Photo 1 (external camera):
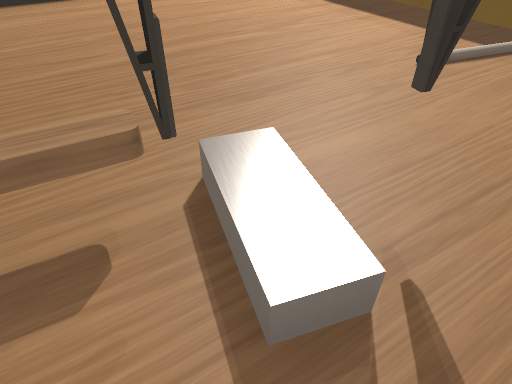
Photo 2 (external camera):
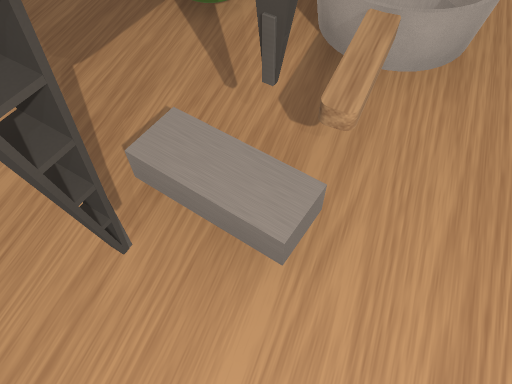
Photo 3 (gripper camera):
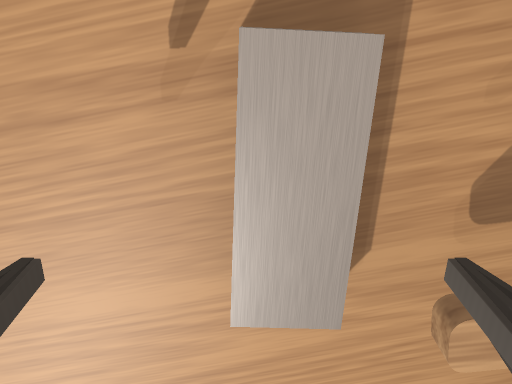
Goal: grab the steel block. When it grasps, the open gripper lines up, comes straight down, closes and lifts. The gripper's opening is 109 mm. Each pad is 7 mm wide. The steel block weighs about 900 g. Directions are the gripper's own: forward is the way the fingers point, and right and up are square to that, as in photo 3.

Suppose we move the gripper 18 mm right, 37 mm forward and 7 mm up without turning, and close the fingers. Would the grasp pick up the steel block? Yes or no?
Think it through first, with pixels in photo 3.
Open fingertips: [140, 194] and [454, 195]
Their height above the table: 22 mm
Way in: clear.
The fingers overlap it by 3 mm from their tips.
Width at the pads: 43 mm
Once gripped, the pads press on it head-on.
Weight: about 900 g
Center of mass: [293, 187], 1 mm horizontally from the middle of where it's gripped
The pads can hold that.
Answer: Yes

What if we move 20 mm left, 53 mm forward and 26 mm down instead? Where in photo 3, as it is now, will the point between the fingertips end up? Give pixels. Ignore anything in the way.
[197, 253]
